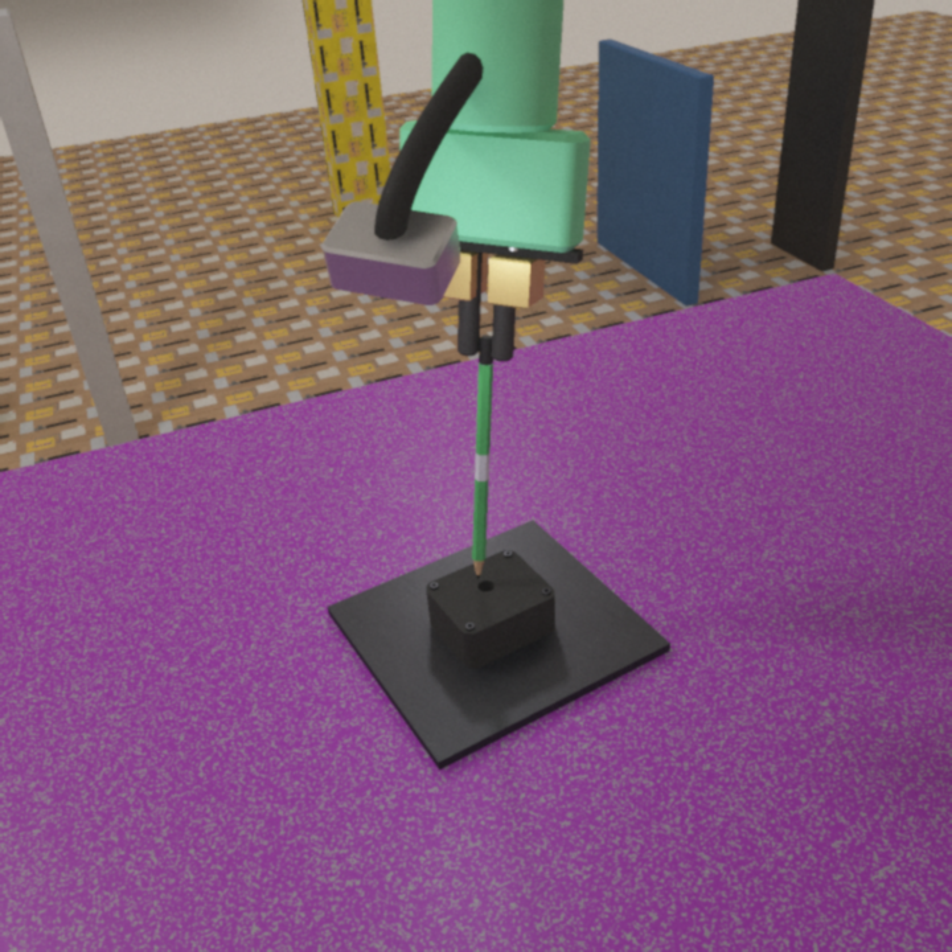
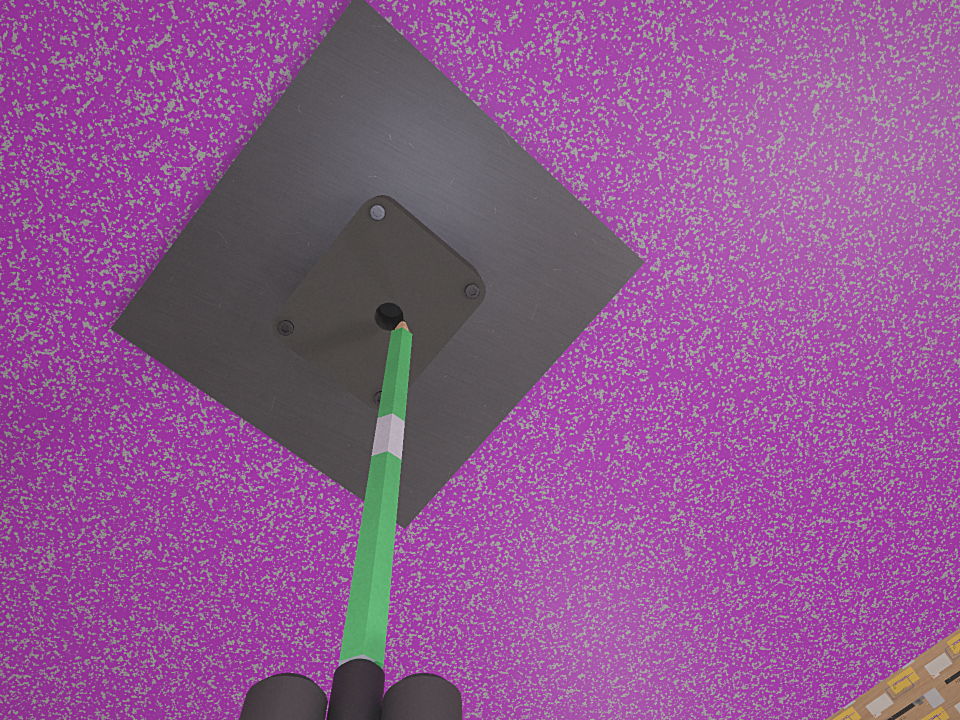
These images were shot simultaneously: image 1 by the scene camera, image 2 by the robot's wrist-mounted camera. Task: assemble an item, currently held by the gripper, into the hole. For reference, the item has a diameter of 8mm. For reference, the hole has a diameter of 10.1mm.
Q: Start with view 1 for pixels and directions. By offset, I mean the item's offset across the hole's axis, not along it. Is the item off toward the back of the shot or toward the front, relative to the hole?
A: Toward the back

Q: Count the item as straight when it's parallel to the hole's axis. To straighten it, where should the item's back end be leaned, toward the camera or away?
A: It should be leaned toward the camera.

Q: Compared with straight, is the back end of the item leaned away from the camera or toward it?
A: Away from the camera

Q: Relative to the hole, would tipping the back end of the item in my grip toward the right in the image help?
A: No

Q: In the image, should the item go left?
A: No

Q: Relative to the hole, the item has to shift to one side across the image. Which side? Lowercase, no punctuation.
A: right
